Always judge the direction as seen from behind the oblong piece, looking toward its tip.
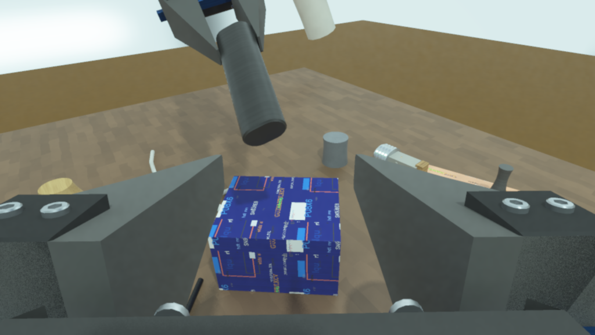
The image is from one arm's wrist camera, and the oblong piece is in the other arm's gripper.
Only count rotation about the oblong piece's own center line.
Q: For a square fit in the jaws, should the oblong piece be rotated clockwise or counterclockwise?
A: Counterclockwise
